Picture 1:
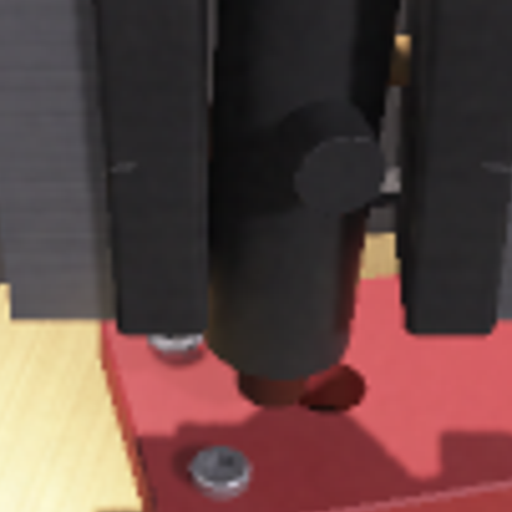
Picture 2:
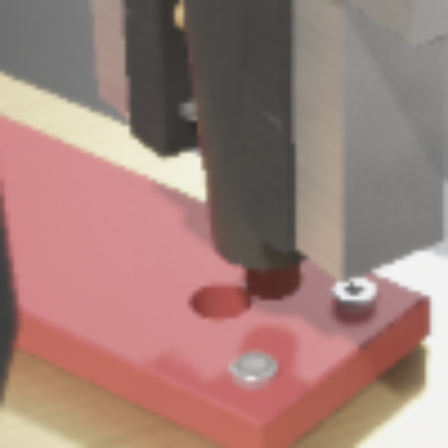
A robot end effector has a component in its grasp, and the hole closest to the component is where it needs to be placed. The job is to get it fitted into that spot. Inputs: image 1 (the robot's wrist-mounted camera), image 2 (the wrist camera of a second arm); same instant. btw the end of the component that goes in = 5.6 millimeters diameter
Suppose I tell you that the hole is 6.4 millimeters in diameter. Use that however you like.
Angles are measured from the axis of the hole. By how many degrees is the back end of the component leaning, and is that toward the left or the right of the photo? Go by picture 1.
2°, toward the right.
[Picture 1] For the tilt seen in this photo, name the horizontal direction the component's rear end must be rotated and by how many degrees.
Left, 2°
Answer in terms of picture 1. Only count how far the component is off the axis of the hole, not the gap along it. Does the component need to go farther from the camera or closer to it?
Farther from the camera, by 3.6 mm.
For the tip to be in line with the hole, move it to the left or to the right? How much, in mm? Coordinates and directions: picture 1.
Right, 4.4 mm
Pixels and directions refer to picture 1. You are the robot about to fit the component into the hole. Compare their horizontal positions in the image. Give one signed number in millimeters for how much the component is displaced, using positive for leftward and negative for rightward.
+4.4 mm
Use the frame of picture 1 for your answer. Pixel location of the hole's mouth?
(327, 386)
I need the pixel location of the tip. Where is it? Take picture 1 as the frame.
(270, 385)
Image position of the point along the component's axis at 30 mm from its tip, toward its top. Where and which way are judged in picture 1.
(304, 42)
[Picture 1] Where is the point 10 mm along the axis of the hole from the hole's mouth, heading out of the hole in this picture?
(334, 288)
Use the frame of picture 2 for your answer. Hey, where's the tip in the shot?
(274, 285)
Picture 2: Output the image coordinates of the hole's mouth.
(221, 301)
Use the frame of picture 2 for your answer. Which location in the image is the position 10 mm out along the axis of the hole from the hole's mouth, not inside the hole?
(215, 217)
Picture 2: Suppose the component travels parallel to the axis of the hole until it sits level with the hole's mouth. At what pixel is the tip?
(275, 309)
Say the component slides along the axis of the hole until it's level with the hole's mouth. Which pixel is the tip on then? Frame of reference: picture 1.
(269, 413)
